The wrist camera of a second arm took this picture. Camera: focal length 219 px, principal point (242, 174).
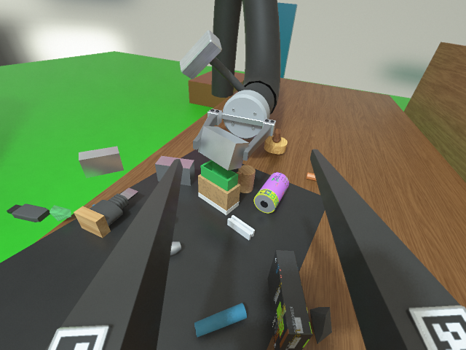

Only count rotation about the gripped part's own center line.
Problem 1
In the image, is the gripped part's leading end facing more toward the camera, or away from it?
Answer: away

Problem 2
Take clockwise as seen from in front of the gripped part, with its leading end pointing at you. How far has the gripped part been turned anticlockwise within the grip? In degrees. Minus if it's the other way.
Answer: 25

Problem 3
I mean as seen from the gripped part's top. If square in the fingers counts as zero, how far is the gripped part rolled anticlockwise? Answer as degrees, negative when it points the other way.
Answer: -25
